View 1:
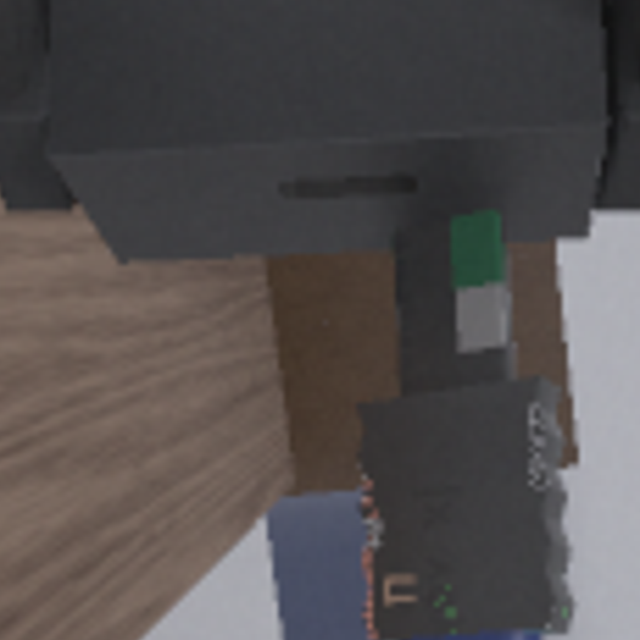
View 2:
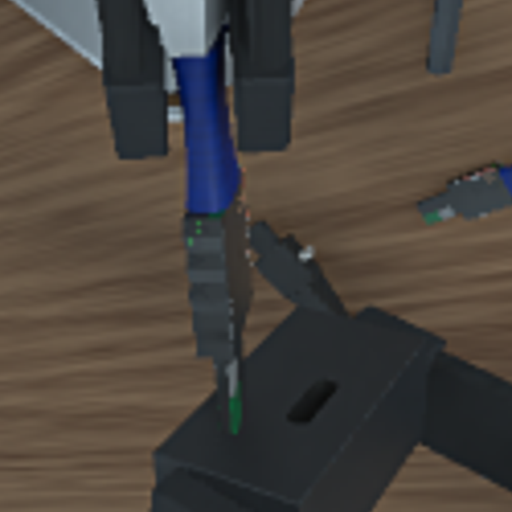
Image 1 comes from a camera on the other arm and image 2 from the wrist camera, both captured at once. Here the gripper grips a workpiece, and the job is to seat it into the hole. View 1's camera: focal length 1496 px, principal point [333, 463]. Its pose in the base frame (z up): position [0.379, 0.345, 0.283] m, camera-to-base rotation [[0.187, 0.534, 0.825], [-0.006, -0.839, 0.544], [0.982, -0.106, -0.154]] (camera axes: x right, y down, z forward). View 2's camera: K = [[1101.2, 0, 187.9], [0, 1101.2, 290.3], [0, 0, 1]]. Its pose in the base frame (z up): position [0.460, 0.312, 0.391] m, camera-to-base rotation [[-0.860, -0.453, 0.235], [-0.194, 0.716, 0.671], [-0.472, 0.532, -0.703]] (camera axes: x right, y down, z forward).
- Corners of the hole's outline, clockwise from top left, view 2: [318, 377], [341, 384], [306, 426], [282, 419]
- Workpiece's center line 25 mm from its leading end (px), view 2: [221, 280]
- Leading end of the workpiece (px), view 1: [448, 224]
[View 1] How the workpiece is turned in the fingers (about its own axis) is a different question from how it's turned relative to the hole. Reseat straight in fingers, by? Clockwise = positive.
-12°
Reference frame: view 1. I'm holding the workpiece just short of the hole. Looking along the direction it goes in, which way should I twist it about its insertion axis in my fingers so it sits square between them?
Counterclockwise
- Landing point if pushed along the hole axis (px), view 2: [234, 414]
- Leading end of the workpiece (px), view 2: [234, 413]
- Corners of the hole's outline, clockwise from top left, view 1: [275, 181], [416, 173], [419, 192], [281, 200]
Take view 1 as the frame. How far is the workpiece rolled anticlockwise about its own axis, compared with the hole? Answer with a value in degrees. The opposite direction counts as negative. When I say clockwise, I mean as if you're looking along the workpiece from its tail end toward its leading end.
21
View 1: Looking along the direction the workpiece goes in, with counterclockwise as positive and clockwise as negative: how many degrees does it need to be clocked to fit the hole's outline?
-21°
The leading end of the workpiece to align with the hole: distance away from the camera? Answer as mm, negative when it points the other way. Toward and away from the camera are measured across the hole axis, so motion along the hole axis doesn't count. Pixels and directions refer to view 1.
-9
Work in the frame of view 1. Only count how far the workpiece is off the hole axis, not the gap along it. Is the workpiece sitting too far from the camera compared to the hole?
Yes
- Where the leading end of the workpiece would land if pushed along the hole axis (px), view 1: [448, 222]
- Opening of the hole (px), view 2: [312, 401]
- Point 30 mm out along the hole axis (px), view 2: [308, 238]
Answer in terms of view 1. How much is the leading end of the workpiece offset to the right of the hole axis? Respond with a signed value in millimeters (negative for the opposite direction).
9
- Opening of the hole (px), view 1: [348, 187]
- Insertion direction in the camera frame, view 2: [0.08, 0.85, 0.52]
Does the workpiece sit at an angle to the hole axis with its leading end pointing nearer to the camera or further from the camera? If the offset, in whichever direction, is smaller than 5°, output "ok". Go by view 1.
ok
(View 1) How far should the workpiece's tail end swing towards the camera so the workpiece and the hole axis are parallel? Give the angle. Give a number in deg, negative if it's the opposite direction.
1
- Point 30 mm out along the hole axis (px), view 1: [354, 511]
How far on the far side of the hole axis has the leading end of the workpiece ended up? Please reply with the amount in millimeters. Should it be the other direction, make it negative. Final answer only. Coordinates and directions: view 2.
-3
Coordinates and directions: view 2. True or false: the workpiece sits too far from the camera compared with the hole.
False
